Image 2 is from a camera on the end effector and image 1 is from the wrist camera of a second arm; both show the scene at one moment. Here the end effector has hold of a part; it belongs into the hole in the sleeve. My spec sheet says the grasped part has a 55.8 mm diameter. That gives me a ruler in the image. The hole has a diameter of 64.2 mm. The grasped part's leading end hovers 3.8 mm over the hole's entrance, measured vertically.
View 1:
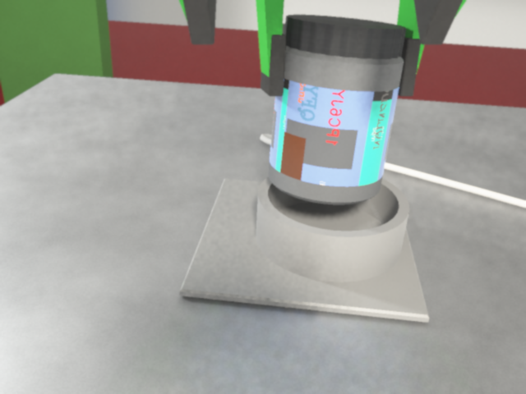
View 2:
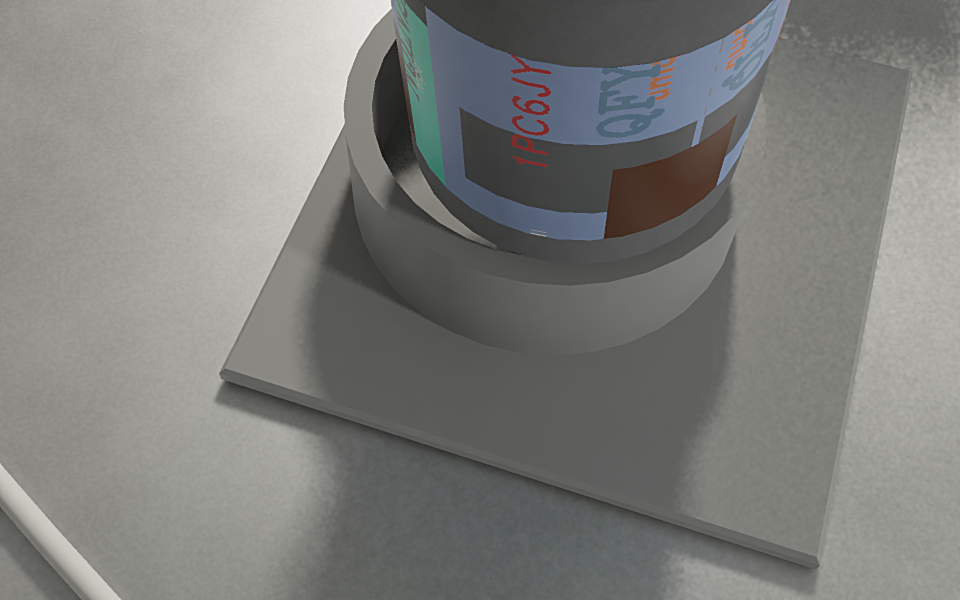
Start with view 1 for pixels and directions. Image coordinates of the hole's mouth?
(332, 196)
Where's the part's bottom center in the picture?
(323, 183)
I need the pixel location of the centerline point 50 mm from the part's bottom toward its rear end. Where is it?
(337, 83)
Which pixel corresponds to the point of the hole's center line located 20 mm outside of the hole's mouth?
(337, 159)
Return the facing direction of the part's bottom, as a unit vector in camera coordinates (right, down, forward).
[-0.09, 0.92, 0.38]
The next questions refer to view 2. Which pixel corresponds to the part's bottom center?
(575, 123)
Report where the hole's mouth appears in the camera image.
(555, 104)
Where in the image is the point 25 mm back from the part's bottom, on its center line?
(583, 28)
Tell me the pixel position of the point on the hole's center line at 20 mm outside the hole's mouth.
(564, 23)
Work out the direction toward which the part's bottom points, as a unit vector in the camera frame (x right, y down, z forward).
[0.03, 0.43, 0.90]
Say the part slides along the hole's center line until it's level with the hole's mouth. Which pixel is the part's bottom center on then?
(573, 136)
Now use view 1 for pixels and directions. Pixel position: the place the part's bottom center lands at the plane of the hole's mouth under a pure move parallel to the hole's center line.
(322, 189)
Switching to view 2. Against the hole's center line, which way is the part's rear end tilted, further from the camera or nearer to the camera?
Nearer
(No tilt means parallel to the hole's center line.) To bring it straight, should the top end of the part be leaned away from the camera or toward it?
Lean it 5 degrees away from the camera.
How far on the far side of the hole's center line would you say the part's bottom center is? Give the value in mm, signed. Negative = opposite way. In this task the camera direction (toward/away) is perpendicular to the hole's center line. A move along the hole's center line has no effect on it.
-7
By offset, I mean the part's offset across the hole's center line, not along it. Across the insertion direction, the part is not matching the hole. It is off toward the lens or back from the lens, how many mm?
Toward the lens, 7 mm.
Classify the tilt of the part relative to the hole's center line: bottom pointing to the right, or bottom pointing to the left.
Right
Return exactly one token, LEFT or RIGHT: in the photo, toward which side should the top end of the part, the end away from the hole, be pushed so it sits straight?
RIGHT
